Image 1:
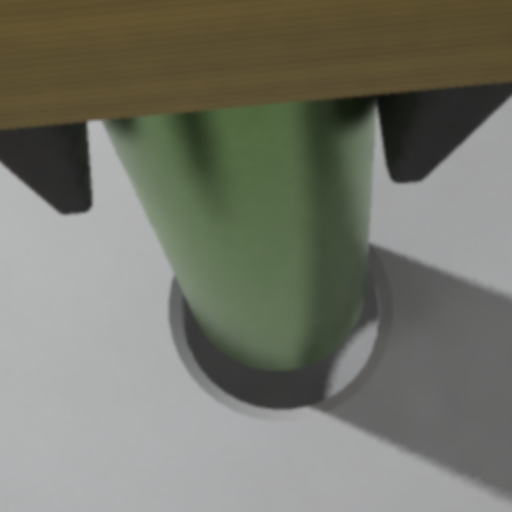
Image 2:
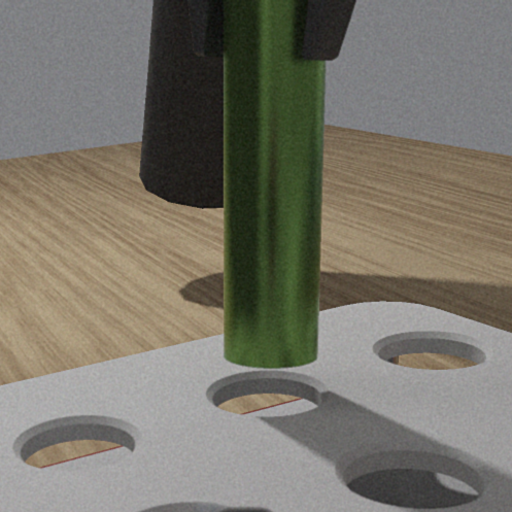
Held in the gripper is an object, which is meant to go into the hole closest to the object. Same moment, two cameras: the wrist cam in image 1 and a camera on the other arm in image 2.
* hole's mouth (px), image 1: (279,307)
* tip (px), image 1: (276,282)
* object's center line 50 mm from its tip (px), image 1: (249,145)
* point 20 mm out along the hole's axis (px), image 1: (276,284)
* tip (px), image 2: (270,355)
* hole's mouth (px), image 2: (266,392)
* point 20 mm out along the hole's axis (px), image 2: (265,309)
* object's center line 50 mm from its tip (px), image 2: (273,131)
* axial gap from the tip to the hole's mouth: 8.2 mm
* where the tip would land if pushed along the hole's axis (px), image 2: (270,389)
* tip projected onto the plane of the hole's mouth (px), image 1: (277,292)
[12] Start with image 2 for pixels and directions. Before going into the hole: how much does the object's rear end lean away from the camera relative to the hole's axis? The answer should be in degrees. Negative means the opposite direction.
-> 5
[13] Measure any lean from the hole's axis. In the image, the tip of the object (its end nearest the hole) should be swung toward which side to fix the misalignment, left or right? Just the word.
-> right
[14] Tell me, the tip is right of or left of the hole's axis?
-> right
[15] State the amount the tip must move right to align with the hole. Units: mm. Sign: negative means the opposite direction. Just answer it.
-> -0.9
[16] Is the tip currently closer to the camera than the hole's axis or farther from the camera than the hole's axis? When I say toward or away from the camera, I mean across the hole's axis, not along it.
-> farther
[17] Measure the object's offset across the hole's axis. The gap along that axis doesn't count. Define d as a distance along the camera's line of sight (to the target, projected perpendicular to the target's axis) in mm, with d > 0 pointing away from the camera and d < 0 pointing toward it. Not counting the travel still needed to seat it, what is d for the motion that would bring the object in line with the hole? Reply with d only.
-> -1.7
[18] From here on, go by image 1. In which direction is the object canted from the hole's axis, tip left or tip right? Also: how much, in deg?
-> right, 1 degree
